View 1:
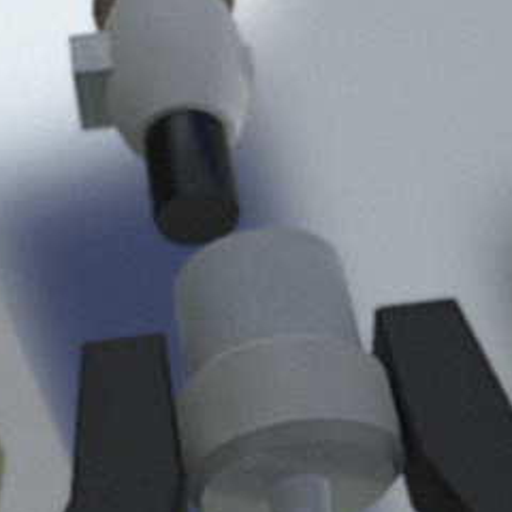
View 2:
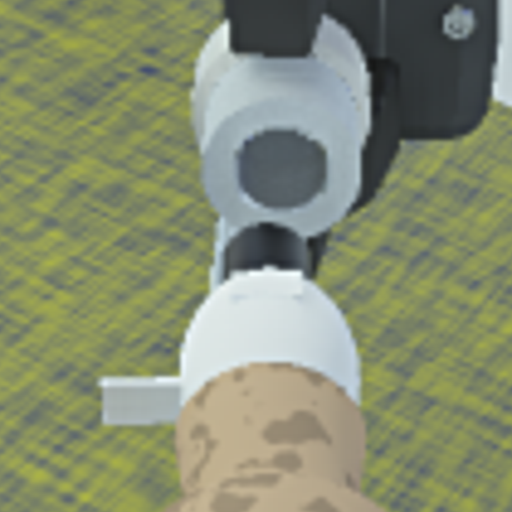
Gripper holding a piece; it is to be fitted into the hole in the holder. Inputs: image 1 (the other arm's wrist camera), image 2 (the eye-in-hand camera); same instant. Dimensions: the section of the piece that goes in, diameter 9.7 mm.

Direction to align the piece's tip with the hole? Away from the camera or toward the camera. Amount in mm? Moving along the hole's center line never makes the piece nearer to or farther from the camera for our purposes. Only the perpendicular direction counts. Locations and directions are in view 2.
Toward, 5.0 mm
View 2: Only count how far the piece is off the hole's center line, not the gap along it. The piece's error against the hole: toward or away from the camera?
Away
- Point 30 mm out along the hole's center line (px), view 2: (282, 312)
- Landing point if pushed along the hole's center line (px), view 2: (267, 212)
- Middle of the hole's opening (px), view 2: (281, 171)
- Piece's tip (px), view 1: (197, 219)
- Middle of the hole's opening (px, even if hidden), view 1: (258, 283)
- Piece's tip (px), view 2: (267, 260)
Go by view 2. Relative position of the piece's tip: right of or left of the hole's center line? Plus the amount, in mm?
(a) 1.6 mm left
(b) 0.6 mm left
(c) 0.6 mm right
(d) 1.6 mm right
a
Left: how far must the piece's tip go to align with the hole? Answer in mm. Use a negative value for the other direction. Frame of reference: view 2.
-1.6
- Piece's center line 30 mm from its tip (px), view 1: (167, 29)
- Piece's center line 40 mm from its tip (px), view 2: (271, 479)
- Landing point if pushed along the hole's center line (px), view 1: (210, 299)
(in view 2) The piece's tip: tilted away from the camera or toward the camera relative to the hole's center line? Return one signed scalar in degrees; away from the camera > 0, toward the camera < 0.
0
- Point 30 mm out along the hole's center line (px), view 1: (219, 78)
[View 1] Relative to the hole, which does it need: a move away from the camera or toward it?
toward
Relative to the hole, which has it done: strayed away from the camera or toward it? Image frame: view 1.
away
